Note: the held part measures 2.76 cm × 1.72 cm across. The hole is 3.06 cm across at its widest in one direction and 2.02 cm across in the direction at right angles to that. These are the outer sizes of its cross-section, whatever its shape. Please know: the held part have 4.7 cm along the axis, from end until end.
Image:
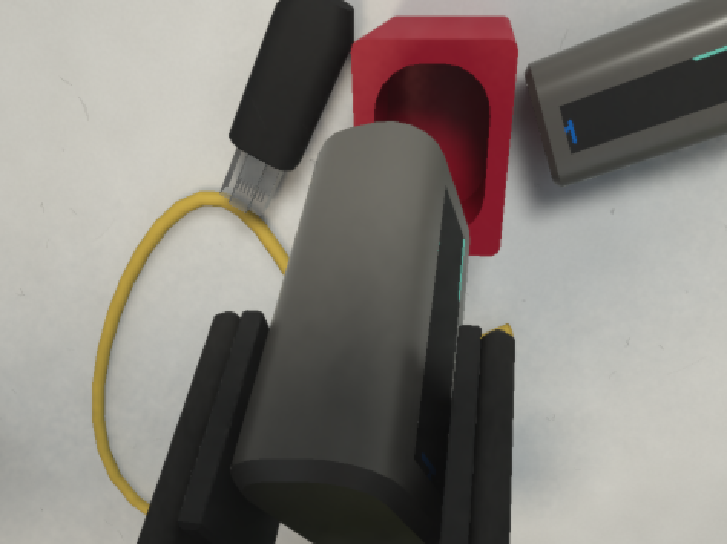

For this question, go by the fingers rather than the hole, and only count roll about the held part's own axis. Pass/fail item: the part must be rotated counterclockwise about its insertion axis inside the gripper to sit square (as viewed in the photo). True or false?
False
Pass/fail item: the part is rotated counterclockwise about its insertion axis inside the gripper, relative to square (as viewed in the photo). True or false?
True
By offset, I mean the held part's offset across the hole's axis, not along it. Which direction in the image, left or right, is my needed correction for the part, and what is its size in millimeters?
Right, 3 mm
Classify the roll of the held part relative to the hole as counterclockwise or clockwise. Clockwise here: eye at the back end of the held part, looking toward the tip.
Counterclockwise
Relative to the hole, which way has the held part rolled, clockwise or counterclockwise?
Counterclockwise
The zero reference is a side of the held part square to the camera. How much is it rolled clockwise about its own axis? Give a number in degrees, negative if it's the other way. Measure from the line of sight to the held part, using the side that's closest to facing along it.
-25
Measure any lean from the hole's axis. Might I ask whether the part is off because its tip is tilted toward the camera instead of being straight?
Yes
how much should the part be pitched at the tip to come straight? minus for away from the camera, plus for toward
-25°
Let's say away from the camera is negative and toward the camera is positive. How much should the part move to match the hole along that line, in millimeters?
-1 mm
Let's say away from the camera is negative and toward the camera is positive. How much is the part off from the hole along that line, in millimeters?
+1 mm
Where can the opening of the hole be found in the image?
x=430, y=156
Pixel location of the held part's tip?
x=398, y=197
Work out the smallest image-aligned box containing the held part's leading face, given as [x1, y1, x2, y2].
[332, 124, 458, 254]
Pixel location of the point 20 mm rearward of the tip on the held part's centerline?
x=379, y=312
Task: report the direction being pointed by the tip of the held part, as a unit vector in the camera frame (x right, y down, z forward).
[0.14, -0.84, 0.53]
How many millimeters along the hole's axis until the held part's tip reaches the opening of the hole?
27 mm
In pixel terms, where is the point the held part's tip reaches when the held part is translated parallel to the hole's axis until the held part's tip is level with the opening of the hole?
x=418, y=146
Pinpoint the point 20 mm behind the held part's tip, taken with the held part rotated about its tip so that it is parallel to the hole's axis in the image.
x=377, y=255
